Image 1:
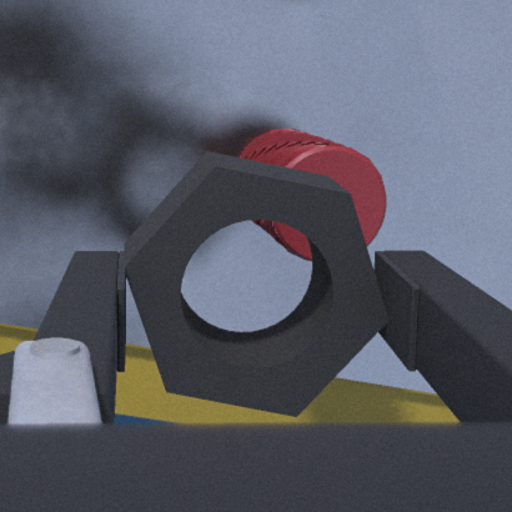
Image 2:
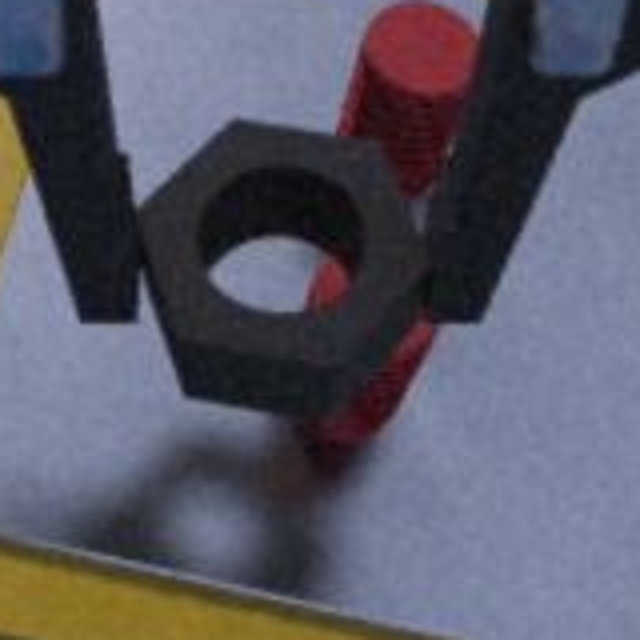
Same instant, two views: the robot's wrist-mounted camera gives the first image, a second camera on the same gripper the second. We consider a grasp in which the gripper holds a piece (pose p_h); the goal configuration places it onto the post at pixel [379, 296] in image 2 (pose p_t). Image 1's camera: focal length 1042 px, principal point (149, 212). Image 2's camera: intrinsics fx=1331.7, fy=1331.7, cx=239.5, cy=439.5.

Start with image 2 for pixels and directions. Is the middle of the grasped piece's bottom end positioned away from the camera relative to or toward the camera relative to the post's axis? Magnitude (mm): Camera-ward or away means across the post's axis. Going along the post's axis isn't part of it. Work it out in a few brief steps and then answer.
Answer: Image 2: leading end at (277, 304), post at (379, 296)
Image 1: leading end at (244, 266), post at (330, 206)
Let g be the gap along the axis, d the offset away from image 2's camera, and s the offset to the right in image 2
s ≈ -12.8 mm
In image 2 it looks -6.0 mm out along the axis: 0.53 g + 0.85 d + 0.05 s = -6.0
In image 1 it looks 14.3 mm across the axis (down is positive): -0.98 d - 0.2 s = 14.3
Solving: g = 9.1 mm, d = -12.0 mm
So: Toward, 12.0 mm
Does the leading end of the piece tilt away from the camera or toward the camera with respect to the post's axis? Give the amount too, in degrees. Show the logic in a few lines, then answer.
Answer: Leading end at (277, 304)
10 mm back along its center line: (280, 266)
If it were straight, that would be at (288, 266)
The difference has a component of 2.6 px toward the camera
At about 6.8 px/mm, that's 2.6 / 6.8 = 0.4 mm
Its back end leans asin(0.4 / 10) = 2° that way, so its leading end points away from the camera
So: Away, 2 deg
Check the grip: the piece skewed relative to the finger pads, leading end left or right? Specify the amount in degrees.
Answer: 0 deg
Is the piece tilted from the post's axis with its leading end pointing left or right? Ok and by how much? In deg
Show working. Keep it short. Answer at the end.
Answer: Leading end at (277, 304)
10 mm back along its center line: (280, 266)
If it were straight, that would be at (288, 266)
The difference has a component of 8.0 px left
At about 7.92 px/mm, that's 8.0 / 7.92 = 1.0 mm
Its back end leans asin(1.0 / 10) = 6° that way, so its leading end points right
So: Right, 6 deg
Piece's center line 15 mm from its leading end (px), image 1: (255, 291)
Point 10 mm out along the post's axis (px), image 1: (349, 217)
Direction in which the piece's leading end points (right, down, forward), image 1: [-0.01, -0.18, 0.98]
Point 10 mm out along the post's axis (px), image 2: (394, 259)
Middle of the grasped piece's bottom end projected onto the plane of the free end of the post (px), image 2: (269, 336)
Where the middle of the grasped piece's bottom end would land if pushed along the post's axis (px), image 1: (232, 253)
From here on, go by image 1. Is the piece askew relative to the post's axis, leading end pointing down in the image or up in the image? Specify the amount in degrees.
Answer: 0 deg
